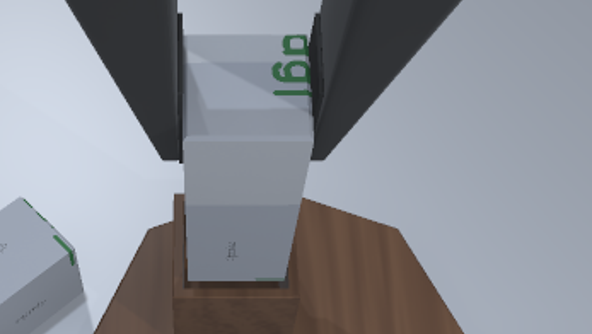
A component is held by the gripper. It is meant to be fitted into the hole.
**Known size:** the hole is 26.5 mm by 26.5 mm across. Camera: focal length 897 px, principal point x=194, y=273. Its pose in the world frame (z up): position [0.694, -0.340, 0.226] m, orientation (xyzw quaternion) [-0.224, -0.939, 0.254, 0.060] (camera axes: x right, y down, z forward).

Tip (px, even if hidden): x=235, y=239
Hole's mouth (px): x=234, y=243
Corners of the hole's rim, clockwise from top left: x=183, y=200, x=283, y=200, x=289, y=288, x=182, y=288
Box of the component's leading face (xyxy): [191, 200, 280, 279]
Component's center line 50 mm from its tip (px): x=243, y=130
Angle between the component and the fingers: 3.9°
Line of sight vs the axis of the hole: 32.3°
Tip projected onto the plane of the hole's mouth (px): x=234, y=250
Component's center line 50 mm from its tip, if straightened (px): x=244, y=106
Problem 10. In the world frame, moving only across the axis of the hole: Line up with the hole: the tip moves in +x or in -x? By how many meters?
-x, 0.0012 m
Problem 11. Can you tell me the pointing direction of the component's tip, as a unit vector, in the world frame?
[-0.06, -0.10, -0.99]
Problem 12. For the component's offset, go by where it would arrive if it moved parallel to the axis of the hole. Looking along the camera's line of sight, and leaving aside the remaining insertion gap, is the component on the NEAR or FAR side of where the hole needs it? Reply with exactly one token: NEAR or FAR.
NEAR
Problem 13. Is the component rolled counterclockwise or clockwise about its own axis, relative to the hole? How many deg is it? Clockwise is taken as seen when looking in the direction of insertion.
0.0°
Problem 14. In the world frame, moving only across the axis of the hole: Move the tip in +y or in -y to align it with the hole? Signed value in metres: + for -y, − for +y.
0.0020
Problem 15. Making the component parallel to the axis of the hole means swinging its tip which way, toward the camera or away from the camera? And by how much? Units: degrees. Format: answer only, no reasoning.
Toward, 6.9°
